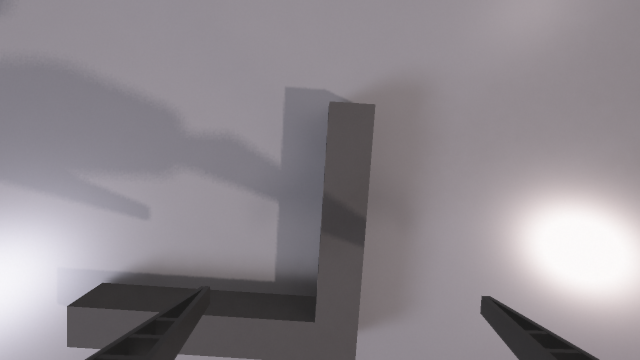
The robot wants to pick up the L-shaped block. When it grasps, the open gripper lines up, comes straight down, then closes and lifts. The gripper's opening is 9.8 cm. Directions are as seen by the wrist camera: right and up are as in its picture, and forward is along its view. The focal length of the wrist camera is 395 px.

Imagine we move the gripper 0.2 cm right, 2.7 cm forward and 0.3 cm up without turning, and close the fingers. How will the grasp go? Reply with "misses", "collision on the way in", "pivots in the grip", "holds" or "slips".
misses
